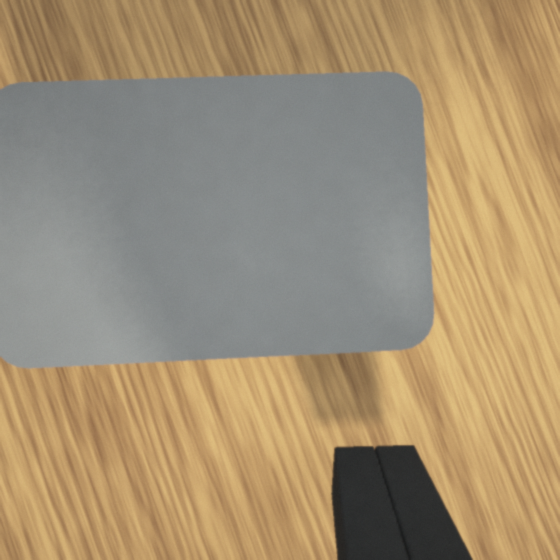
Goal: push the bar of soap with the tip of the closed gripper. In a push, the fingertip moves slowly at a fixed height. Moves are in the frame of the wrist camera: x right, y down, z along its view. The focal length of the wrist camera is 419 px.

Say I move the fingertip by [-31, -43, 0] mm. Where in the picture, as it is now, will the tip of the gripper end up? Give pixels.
[234, 282]

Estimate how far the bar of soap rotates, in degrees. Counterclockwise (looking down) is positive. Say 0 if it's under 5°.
0

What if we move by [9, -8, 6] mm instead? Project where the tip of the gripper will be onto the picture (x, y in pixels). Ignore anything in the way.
[401, 424]

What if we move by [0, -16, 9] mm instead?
[364, 391]

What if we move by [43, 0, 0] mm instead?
[559, 471]

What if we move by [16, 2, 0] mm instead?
[439, 480]
